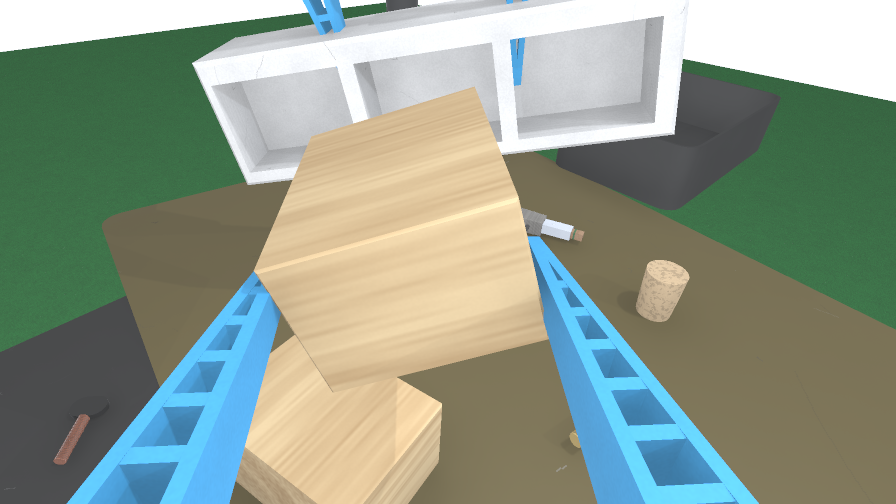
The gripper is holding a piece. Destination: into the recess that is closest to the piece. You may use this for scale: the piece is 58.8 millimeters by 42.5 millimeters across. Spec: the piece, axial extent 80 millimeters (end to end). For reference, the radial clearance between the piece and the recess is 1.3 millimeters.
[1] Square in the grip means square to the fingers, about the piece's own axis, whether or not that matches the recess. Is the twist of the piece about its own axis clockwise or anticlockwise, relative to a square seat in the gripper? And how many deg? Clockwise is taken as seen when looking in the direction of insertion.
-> 17.4 degrees anticlockwise

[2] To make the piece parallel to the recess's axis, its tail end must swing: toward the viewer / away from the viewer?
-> Away

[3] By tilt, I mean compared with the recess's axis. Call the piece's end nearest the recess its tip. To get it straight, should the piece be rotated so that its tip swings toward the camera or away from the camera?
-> Toward the camera

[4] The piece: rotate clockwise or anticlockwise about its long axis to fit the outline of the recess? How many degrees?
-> 6.3 degrees clockwise

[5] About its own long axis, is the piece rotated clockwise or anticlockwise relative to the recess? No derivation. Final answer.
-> Anticlockwise

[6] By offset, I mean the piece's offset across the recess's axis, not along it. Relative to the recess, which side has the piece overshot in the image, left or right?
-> Left

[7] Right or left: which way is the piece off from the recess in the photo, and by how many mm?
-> Left, 0.8 mm

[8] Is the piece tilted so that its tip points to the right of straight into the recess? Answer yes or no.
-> no

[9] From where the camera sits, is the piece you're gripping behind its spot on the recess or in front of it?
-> Behind

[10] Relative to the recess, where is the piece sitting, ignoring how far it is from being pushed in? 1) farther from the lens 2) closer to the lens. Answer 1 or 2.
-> 1
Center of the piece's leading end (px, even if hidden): (411, 165)
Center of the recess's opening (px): (430, 104)
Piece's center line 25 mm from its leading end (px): (411, 198)
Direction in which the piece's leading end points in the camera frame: [-0.07, -0.57, 0.82]
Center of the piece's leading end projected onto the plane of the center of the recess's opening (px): (427, 108)
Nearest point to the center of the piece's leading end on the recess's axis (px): (414, 160)
